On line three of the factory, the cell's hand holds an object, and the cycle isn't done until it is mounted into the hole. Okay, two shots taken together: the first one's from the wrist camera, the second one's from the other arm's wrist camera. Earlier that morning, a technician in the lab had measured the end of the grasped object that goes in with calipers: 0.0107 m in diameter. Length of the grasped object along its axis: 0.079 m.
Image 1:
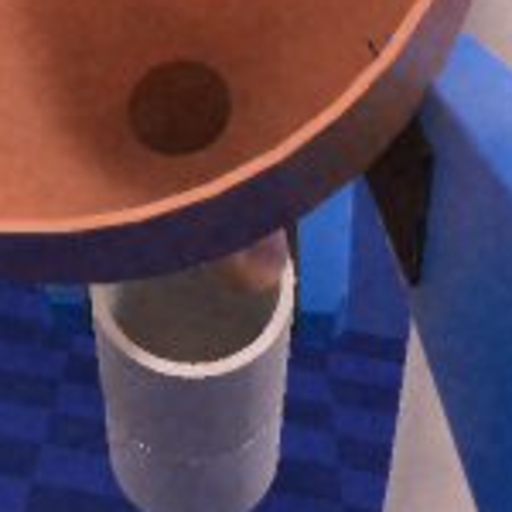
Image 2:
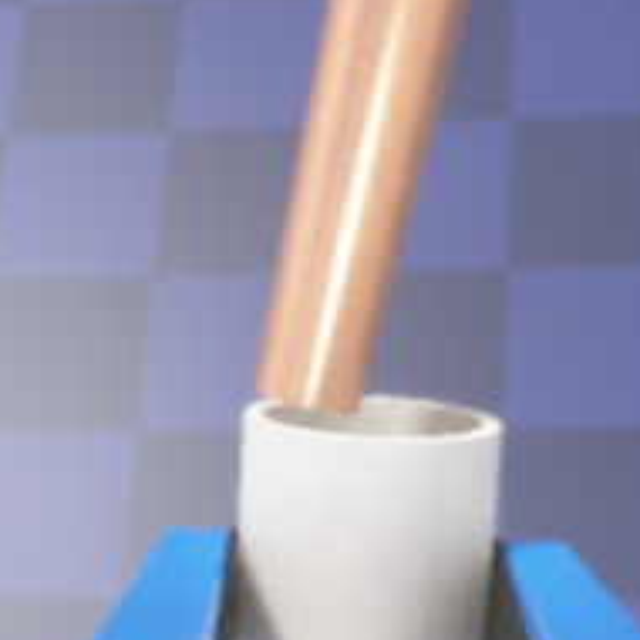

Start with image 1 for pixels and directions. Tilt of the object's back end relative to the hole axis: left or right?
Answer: left
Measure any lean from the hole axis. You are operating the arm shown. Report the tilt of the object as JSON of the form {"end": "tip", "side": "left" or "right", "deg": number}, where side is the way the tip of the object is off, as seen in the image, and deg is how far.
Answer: {"end": "tip", "side": "right", "deg": 9.9}
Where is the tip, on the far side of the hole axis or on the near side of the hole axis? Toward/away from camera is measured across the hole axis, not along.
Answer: far side
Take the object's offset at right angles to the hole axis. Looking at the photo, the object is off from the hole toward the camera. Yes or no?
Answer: No
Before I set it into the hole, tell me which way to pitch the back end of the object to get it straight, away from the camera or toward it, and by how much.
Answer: Away from the camera by 3.2°
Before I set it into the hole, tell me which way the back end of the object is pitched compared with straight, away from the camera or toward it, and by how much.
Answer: Toward the camera by 3.2°
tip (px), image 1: (246, 253)
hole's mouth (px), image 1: (191, 279)
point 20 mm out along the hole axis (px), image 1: (190, 196)
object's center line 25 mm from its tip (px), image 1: (202, 158)
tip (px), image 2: (305, 401)
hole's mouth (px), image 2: (372, 417)
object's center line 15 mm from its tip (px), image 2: (348, 214)
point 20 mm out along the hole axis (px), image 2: (387, 166)
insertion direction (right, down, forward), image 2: [-0.04, 0.97, 0.23]
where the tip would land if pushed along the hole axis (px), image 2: (304, 419)
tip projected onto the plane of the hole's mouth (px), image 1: (245, 259)
